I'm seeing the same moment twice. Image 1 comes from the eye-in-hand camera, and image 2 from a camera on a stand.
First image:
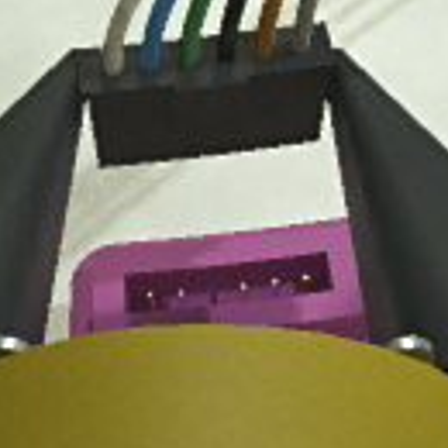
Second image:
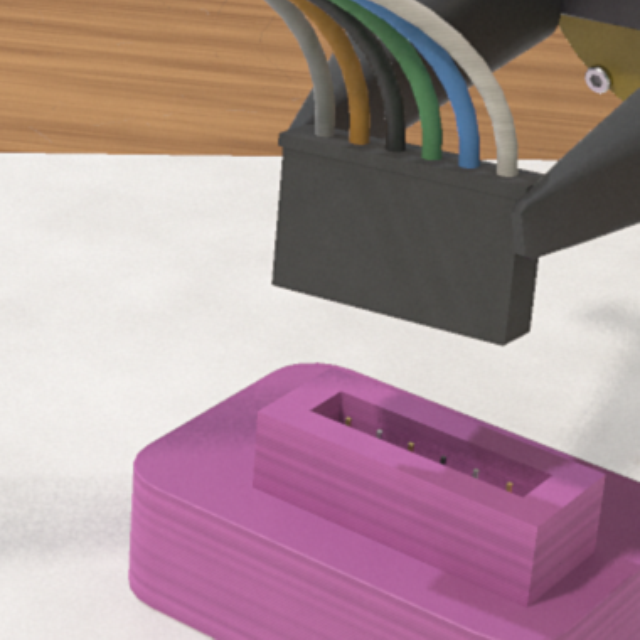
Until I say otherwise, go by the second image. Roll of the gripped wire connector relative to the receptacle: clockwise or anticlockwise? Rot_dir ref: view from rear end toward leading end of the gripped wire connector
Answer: anticlockwise
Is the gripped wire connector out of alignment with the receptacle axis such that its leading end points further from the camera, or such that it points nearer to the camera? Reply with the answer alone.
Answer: nearer
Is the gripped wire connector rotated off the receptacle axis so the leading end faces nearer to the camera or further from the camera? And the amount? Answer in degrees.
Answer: 8 degrees nearer
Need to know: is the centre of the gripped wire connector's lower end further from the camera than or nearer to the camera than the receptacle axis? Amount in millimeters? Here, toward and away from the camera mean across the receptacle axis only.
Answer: 13 mm nearer
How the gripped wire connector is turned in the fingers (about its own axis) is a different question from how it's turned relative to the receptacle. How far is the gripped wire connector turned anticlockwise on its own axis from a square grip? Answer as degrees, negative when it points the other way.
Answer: +8
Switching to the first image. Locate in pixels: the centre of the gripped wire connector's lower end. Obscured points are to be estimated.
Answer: (206,137)
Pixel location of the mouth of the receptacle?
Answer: (227,283)
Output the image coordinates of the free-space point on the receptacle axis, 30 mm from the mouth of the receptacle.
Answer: (216,196)
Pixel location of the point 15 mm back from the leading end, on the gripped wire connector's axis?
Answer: (206,89)
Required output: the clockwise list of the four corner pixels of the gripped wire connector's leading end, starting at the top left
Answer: (95,129), (309,104), (319,142), (99,169)
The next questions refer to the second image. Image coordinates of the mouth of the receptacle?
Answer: (428,442)
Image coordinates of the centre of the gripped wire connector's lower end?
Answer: (397,309)
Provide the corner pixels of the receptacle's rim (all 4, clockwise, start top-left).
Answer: (309,410), (340,391), (552,475), (522,497)
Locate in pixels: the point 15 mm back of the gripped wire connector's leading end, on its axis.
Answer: (407,212)
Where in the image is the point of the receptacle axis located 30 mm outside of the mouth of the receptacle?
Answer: (446,271)
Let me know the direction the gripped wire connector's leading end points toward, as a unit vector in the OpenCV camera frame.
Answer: [-0.06, 0.96, 0.28]
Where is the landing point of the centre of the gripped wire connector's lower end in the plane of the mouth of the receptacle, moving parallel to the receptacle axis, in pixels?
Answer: (381,477)
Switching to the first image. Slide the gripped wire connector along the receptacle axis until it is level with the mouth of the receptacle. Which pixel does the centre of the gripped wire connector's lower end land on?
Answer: (218,224)
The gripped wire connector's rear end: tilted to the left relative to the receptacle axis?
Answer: no
